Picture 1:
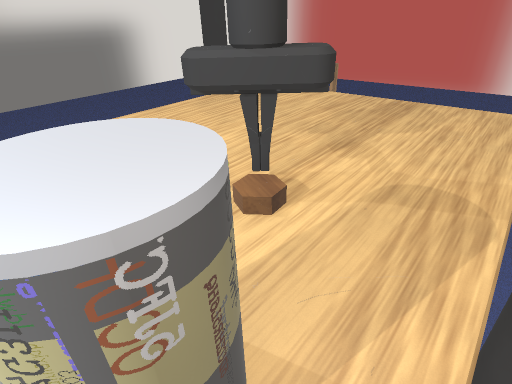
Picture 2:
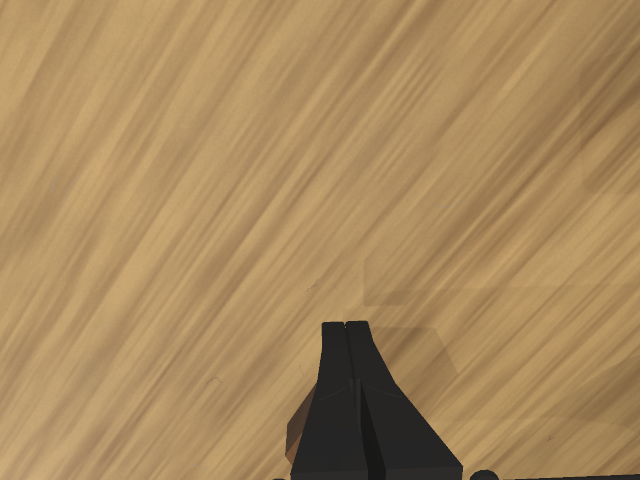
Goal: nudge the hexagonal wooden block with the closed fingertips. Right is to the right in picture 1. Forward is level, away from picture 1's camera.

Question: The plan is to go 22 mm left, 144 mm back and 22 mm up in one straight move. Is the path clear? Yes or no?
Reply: No
